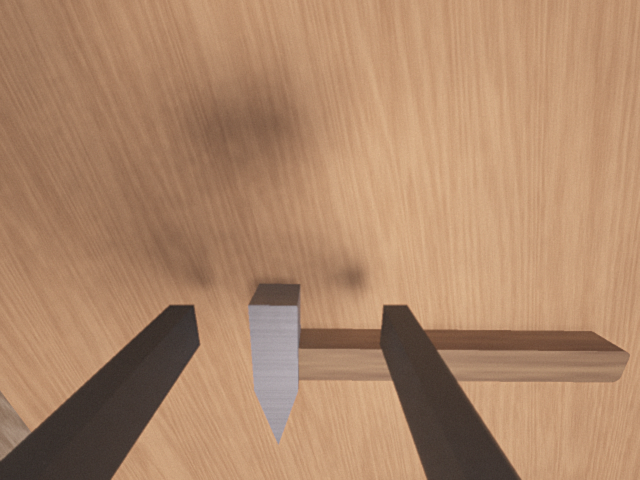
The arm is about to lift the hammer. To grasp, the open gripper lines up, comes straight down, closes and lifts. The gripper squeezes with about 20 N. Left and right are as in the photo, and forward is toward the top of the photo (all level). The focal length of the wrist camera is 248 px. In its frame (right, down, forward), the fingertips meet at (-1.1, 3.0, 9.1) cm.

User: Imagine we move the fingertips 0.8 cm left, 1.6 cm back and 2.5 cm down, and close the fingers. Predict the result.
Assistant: It's held firmly, and lifts cleanly.

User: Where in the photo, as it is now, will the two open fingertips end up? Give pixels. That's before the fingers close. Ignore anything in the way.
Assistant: (210, 320) and (348, 319)
